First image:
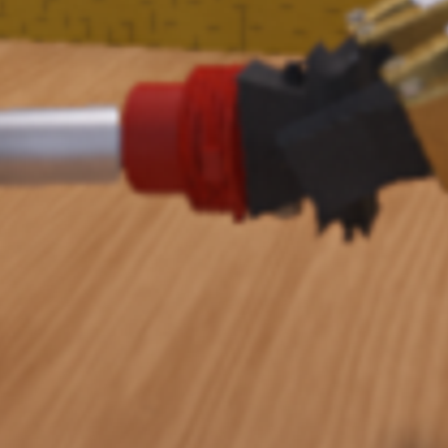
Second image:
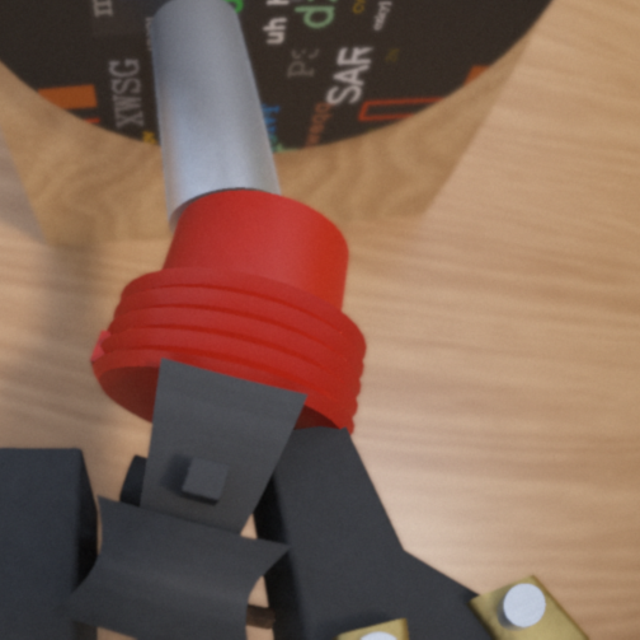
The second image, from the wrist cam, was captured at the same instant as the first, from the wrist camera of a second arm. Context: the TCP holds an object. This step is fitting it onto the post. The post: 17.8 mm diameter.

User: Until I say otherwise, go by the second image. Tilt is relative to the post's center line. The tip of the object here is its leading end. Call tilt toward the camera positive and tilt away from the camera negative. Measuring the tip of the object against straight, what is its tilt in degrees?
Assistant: -9°

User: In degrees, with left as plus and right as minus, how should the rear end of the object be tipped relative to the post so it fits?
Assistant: -20°

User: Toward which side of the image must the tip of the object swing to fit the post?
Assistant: Left

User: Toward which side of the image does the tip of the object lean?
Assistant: Right

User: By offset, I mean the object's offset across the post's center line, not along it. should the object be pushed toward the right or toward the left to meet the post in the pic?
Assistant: toward the left

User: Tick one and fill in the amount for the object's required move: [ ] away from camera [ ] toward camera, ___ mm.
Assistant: Toward camera, 1.2 mm

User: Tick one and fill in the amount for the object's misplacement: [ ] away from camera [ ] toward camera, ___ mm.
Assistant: Away from camera, 1.2 mm
